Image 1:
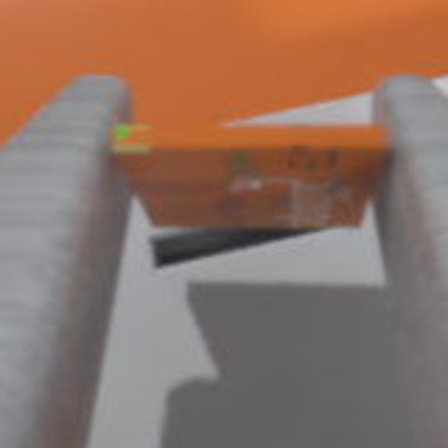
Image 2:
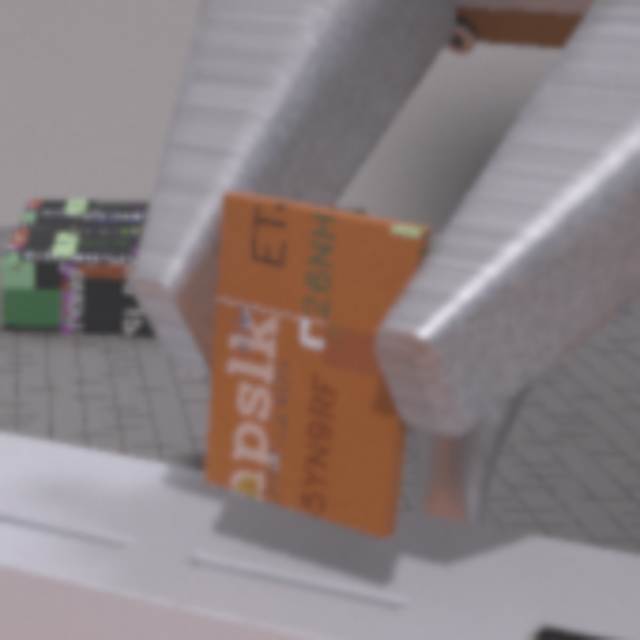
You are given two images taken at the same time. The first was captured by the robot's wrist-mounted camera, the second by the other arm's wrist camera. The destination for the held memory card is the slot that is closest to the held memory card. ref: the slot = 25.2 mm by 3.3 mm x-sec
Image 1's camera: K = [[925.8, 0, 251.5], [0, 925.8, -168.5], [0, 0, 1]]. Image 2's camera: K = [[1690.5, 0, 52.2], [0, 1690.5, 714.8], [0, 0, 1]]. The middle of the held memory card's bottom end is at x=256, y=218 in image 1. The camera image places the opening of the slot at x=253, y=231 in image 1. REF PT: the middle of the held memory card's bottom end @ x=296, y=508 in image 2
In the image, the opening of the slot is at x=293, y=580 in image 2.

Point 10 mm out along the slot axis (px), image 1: x=253, y=216
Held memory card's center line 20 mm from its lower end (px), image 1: x=252, y=172
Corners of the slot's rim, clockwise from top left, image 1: x=151, y=240, x=348, y=195, x=355, y=223, x=155, y=269
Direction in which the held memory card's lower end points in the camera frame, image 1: [0.03, 0.57, 0.82]
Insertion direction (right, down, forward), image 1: [0.00, 0.54, 0.84]
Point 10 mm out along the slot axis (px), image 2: x=300, y=494
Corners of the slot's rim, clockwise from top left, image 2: x=185, y=562, x=198, y=553, x=405, y=599, x=395, y=608
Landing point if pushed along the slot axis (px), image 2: x=290, y=579
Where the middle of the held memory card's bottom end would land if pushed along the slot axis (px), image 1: x=256, y=231
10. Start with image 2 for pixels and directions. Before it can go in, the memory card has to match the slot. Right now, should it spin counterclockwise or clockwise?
counterclockwise
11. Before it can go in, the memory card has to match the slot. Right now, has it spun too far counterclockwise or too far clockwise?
clockwise
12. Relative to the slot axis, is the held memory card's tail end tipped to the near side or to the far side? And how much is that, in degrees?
2° to the near side
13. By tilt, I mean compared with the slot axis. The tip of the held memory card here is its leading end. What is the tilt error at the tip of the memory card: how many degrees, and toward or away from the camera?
2° away from the camera
